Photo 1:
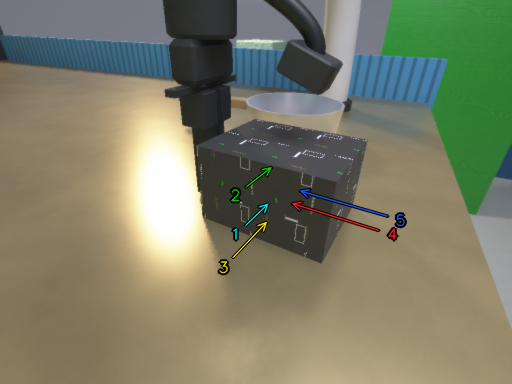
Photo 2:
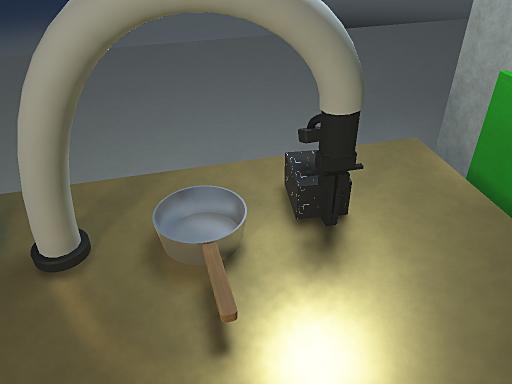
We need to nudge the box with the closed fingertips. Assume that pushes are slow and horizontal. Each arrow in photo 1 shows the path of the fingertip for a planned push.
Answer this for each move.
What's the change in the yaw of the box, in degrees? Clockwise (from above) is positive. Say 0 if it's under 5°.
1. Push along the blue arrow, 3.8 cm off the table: 7
